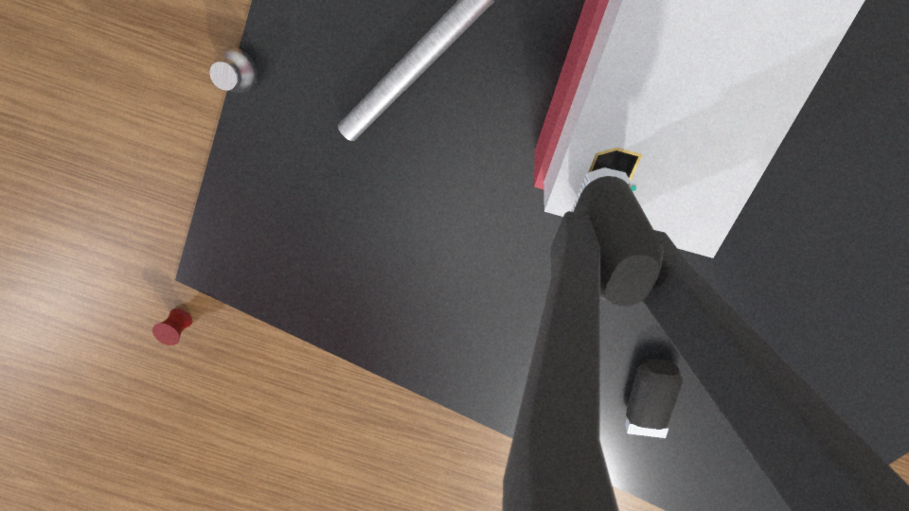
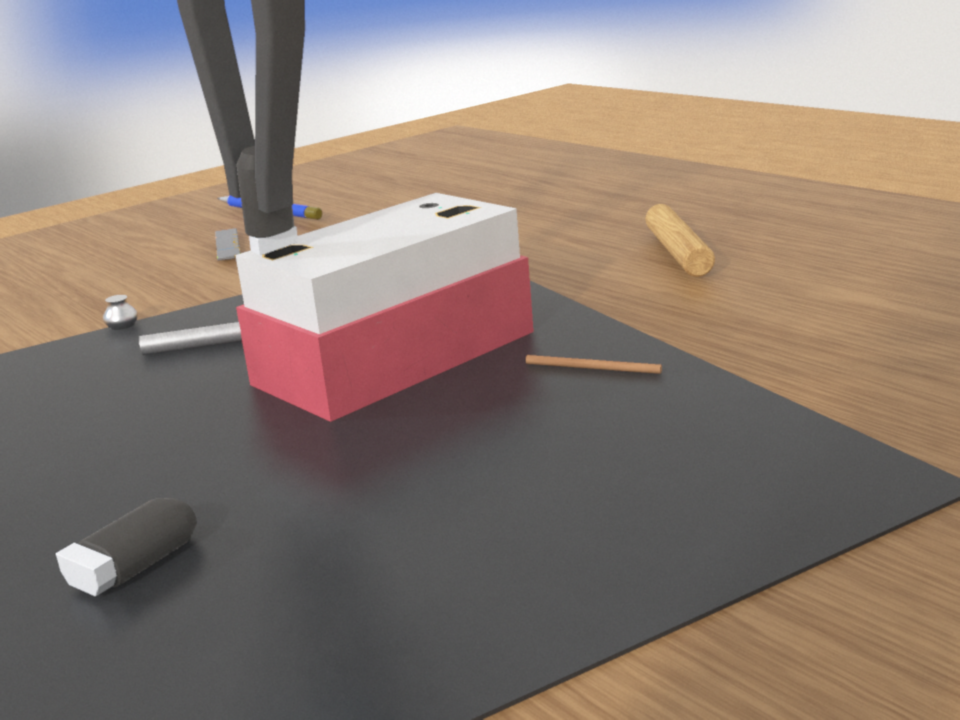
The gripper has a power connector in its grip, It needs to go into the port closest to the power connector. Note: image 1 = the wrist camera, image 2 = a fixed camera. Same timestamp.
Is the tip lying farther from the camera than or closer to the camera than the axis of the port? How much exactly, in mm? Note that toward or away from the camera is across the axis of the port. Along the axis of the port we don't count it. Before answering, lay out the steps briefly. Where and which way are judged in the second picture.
The second picture: tip at x=271, y=245, port at x=285, y=251
The first picture: tip at x=595, y=196, port at x=607, y=180
Let g be the gap along the axis, d the offset away from the second picture's camera, and s the offset to the right in the second picture
s ≈ -5.7 mm
In the second picture it looks 3.8 mm out along the axis: 0.96 g + 0.28 d = 3.8
In the first picture it looks 3.9 mm out along the axis: 0.41 g - 0.83 d - 0.37 s = 3.9
Solving: g = 4.0 mm, d = -0.2 mm
Answer: Closer, 0.2 mm
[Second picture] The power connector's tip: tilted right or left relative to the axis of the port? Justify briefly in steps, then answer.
Tip at x=271, y=245
10 mm back along its center line: x=269, y=225
If it were straight, that would be at x=268, y=224
The difference has a component of 0.9 px right
At about 2.16 px/mm, that's 0.9 / 2.16 = 0.4 mm
Its back end leans asin(0.4 / 10) = 2° that way, so its tip points left
Answer: Left
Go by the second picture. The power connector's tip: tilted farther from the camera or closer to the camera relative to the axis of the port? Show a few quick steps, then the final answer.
Tip at x=271, y=245
10 mm back along its center line: x=269, y=225
If it were straight, that would be at x=268, y=224
The difference has a component of 0.7 px closer to the camera
At about 0.55 px/mm, that's 0.7 / 0.55 = 1.3 mm
Its back end leans asin(1.3 / 10) = 7° that way, so its tip points farther from the camera
Answer: Farther
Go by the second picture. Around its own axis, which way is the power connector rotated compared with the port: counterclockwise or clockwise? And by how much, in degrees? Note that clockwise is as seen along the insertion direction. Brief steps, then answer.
Across its tip, its midline runs from x=252, y=251 to x=290, y=238
Matched to the port, that would run from x=252, y=251 to x=290, y=238
So it's rolled about 0°
Answer: 0°
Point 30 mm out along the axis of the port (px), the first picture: x=618, y=221
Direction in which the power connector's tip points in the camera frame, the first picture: [0.01, -0.56, 0.83]
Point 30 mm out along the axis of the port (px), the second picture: x=275, y=190
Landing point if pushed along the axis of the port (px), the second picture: x=273, y=253
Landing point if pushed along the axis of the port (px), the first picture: x=594, y=191
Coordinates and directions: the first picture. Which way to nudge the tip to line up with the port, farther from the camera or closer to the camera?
Closer
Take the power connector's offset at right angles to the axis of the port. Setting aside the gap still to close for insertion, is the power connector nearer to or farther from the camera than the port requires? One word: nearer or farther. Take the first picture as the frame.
farther
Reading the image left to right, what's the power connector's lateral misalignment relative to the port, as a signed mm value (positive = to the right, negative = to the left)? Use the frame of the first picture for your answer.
-5.0 mm
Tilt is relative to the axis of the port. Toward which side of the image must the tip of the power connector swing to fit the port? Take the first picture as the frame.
Right
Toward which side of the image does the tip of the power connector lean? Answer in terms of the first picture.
Left
